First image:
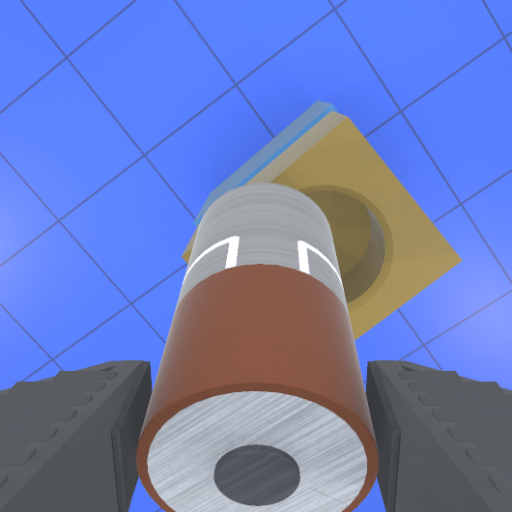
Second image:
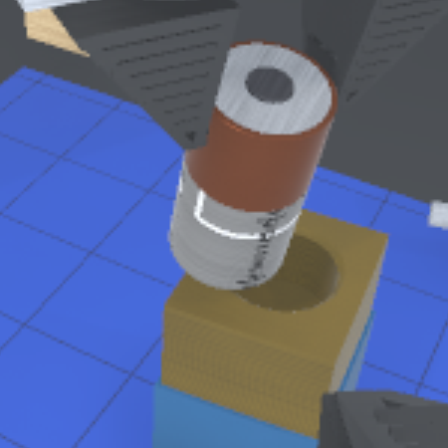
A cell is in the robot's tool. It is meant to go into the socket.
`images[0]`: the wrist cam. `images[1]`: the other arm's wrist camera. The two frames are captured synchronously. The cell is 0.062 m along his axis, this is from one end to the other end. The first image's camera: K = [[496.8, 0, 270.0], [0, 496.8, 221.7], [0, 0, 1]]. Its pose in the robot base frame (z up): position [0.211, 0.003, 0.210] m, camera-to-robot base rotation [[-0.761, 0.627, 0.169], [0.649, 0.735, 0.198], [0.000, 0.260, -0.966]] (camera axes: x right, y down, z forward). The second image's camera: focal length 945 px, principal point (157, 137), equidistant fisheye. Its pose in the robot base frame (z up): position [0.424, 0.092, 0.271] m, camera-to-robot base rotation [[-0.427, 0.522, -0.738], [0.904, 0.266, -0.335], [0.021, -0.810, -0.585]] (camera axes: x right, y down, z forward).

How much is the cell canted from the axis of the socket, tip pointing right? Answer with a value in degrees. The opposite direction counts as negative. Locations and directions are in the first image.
2

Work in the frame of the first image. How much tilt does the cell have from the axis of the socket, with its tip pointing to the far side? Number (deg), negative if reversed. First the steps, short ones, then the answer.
If it were straight, the cell would be seen about 18° from end-on
It's seen about 30° from end-on
Its back end leans 30 - 18 = 12° to the far side, so its tip points to the near side
So: -12

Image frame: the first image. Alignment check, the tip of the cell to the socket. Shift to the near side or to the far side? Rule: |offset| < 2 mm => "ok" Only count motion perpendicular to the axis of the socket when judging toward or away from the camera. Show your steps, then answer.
The first image: tip at (264, 244), socket at (323, 253)
The second image: tip at (227, 241), socket at (281, 265)
Let g be the gap along the axis, d the offset away from the first image's camera, and s the offset to the right in the first image
s ≈ -14.5 mm
In the first image it looks -6.5 mm out along the axis: 0.34 g + 0.93 d + 0.15 s = -6.5
In the second image it looks 4.4 mm out along the axis: 0.73 g - 0.48 d + 0.48 s = 4.4
Solving: g = 10.1 mm, d = -8.3 mm
So: far side
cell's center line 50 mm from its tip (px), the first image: (259, 407)
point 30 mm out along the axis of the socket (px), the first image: (338, 300)
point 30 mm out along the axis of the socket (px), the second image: (293, 184)
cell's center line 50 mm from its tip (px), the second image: (260, 119)
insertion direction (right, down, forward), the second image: [-0.02, 0.81, 0.59]
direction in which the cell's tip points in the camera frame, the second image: [-0.11, 0.67, 0.73]
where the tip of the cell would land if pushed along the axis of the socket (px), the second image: (224, 267)
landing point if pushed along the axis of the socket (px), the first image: (264, 232)
